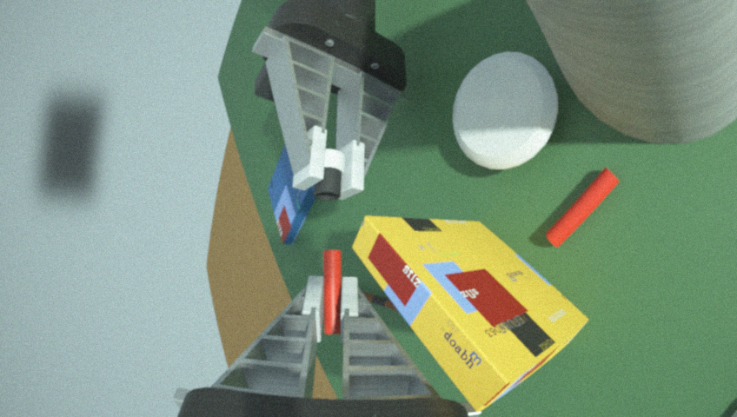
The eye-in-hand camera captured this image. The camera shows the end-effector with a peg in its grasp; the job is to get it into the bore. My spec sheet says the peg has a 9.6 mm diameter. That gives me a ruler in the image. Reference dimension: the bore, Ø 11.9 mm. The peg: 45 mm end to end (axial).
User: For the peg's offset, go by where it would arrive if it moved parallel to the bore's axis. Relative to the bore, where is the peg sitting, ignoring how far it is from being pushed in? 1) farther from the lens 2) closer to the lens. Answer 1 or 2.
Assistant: 1

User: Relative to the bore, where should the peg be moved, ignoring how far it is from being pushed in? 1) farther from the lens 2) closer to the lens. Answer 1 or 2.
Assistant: 2

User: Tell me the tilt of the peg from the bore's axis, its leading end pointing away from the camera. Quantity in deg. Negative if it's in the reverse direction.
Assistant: -1

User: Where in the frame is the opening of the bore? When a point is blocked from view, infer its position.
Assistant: (327, 196)

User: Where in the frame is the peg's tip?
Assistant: (332, 251)

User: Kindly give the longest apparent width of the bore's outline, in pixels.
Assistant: 22

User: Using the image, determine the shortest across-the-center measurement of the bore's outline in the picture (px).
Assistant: 7

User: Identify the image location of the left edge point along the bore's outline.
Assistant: (315, 195)

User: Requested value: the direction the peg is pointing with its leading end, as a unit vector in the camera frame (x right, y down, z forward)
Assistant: [-0.03, -0.96, 0.28]

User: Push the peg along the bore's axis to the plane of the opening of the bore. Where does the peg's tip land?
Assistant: (334, 204)

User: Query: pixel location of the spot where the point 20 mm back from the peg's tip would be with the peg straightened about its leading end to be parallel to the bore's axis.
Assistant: (331, 287)
